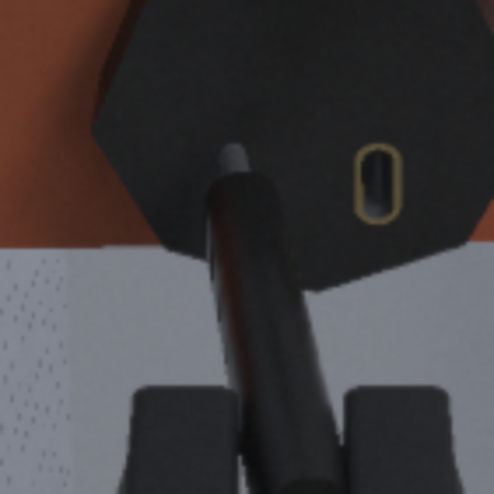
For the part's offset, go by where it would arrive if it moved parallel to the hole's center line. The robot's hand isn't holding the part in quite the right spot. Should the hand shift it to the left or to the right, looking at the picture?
It should shift it to the right.

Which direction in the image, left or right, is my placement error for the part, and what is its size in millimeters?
Left, 14.1 mm

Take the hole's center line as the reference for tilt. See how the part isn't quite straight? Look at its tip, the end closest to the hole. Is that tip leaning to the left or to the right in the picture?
Left

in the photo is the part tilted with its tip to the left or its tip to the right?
left

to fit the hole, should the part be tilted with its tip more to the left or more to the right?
right

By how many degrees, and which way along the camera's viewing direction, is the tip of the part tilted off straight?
8° away from the camera

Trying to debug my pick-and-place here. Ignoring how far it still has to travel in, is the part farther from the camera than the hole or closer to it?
Closer
